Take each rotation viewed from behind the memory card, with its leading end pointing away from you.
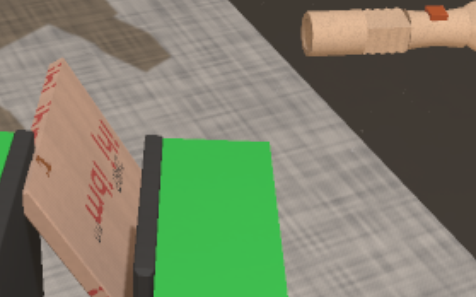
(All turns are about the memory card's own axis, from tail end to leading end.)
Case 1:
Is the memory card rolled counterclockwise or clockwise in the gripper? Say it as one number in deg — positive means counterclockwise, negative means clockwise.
31.8
